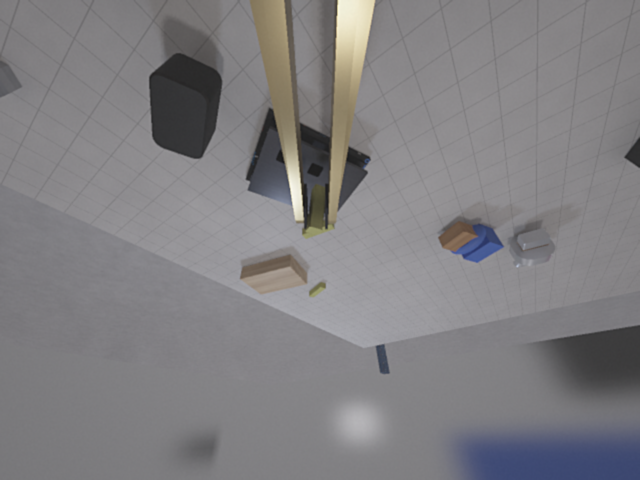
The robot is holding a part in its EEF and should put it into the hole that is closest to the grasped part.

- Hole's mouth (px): (315, 170)
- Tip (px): (319, 189)
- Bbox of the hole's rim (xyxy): [306, 162, 324, 177]
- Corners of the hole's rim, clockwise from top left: (312, 162), (324, 167), (318, 177), (306, 172)
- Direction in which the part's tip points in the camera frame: [0.10, -0.90, 0.42]
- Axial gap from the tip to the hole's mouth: 14 mm
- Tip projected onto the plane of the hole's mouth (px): (318, 176)
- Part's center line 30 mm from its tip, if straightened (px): (320, 220)
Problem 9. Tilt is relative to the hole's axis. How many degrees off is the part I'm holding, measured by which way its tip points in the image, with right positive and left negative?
7.8°
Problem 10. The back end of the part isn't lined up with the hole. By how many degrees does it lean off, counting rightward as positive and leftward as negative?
-7.8°
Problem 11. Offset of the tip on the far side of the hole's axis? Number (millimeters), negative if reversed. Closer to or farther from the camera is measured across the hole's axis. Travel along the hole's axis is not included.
5
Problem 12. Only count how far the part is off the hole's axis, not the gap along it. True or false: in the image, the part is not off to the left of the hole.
True
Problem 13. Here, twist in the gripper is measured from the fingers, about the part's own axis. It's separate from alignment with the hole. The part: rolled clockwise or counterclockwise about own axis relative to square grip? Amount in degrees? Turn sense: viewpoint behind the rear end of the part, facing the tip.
Clockwise, 22.7°
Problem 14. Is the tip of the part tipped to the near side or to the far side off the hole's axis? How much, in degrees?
Near side, 13.7°
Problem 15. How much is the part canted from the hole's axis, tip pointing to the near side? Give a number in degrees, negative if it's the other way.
13.7
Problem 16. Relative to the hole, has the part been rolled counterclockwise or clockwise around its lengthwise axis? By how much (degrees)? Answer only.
Counterclockwise, 4.1°
